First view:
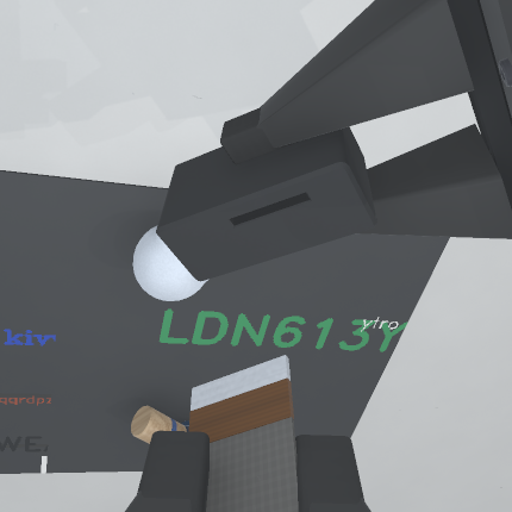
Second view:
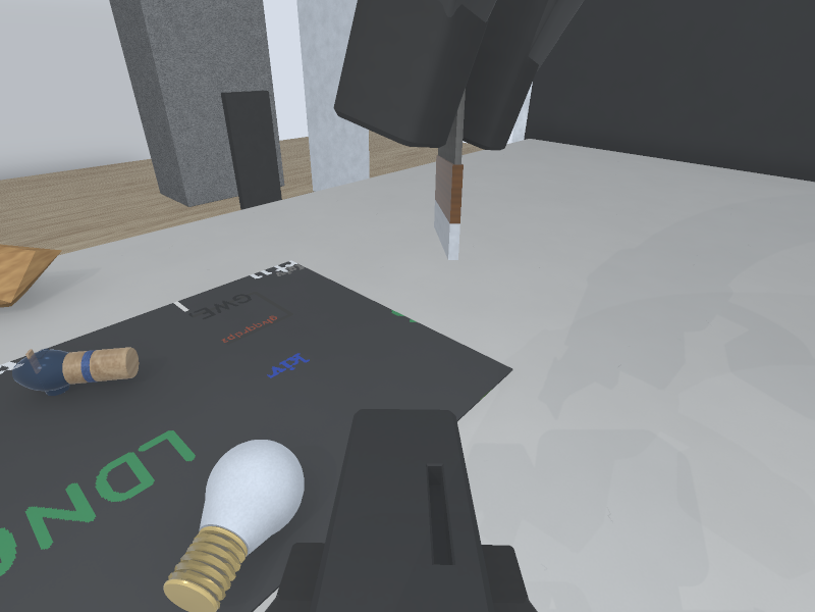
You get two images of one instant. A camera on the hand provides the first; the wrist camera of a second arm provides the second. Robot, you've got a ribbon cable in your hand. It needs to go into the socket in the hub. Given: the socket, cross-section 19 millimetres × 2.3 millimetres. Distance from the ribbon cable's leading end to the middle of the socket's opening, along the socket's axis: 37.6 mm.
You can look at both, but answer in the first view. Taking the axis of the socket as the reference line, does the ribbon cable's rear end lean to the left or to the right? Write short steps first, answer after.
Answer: Leading end at (239, 373)
10 mm back along its center line: (239, 434)
If it were straight, that would be at (233, 436)
The difference has a component of 5.3 px to the right
At about 6.69 px/mm, that's 5.3 / 6.69 = 0.8 mm
Its rear end leans asin(0.8 / 10) = 5° that way, so its leading end points to the left
So: Right

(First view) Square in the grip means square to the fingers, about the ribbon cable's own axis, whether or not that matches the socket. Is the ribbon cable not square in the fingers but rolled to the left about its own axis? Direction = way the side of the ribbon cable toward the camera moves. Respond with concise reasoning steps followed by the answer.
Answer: Across its leading end, its midline runs from (193, 389) to (287, 356)
Square in the fingers, that would run from (185, 374) to (292, 372)
So it's rolled about 30° to the left
So: Yes

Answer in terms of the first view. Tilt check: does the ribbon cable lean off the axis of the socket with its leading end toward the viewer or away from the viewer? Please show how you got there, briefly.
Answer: Leading end at (239, 373)
10 mm back along its center line: (239, 434)
If it were straight, that would be at (233, 436)
The difference has a component of 1.3 px toward the viewer
At about 3.21 px/mm, that's 1.3 / 3.21 = 0.4 mm
Its rear end leans asin(0.4 / 10) = 2° that way, so its leading end points away from the viewer
So: Away

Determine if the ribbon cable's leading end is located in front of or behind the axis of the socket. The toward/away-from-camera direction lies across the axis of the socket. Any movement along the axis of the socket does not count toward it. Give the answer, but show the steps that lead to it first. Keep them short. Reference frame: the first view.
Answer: The first view: leading end at (239, 373), socket at (268, 210)
The second view: leading end at (444, 241), socket at (438, 506)
Let g be the gap along the axis, d the offset away from the first view's camera, and s the offset to the right in the first view
s ≈ -3.6 mm
In the first view it looks 27.0 mm out along the axis: 0.67 g + 0.74 d + 0.02 s = 27.0
In the second view it looks -0.7 mm across the axis (right is positive): -0.91 d - 0.41 s = -0.7
Solving: g = 37.8 mm, d = 2.4 mm
So: Behind

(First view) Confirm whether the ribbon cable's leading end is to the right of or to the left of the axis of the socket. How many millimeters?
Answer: 3.6 mm left

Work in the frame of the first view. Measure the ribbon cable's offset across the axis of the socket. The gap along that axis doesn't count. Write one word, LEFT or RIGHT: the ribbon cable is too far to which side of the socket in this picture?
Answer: LEFT
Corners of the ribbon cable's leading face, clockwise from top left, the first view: (192, 388), (285, 354), (288, 358), (195, 391)
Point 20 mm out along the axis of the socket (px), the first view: (265, 281)
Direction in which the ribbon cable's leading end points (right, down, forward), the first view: [-0.02, -0.56, 0.83]
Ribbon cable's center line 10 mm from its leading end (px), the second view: (447, 159)
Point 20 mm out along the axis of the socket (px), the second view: (443, 380)
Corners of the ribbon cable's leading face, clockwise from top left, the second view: (434, 226), (441, 226), (458, 260), (448, 260)
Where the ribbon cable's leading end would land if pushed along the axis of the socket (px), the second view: (435, 486)
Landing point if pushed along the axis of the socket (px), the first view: (252, 217)
